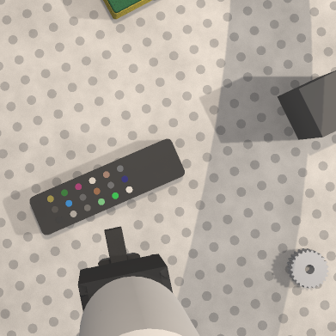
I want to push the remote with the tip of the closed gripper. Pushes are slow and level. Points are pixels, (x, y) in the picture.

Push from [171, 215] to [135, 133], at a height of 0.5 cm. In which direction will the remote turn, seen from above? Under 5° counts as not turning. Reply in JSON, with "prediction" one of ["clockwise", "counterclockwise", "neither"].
{"prediction": "counterclockwise"}
